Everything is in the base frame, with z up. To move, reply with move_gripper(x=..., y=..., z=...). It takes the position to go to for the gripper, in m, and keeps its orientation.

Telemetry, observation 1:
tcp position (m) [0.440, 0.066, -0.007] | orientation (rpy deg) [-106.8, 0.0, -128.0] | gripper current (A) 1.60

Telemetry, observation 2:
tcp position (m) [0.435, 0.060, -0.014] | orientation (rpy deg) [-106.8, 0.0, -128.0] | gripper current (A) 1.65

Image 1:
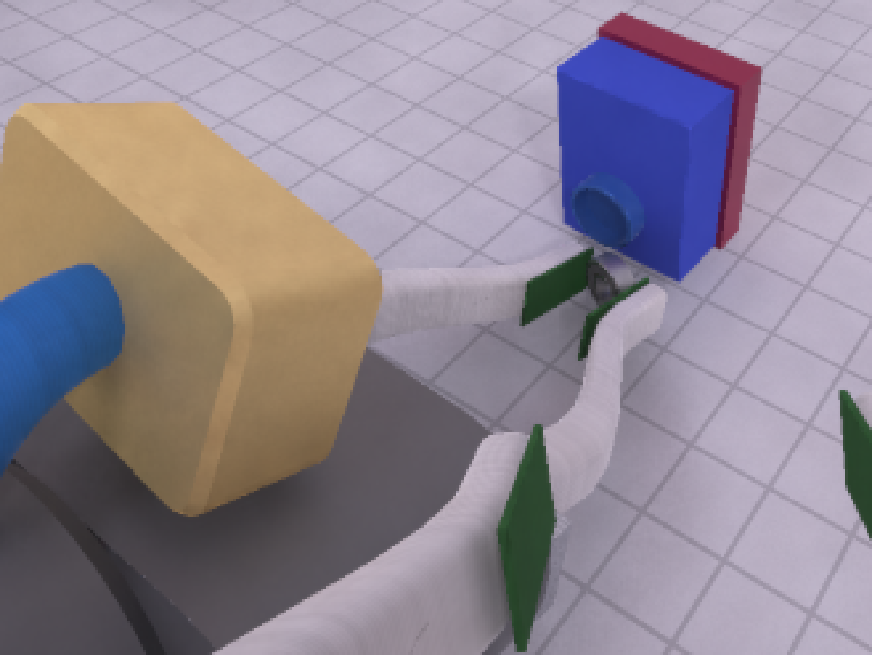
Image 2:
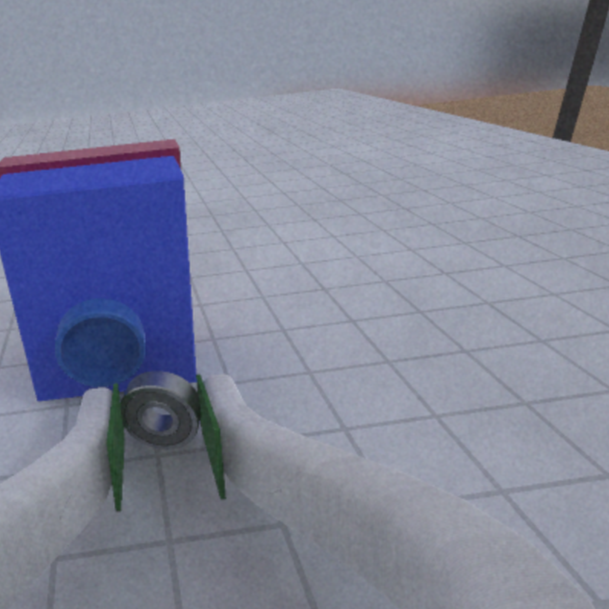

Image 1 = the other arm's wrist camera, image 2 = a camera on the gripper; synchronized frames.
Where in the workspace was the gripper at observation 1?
[0.440, 0.066, -0.007]
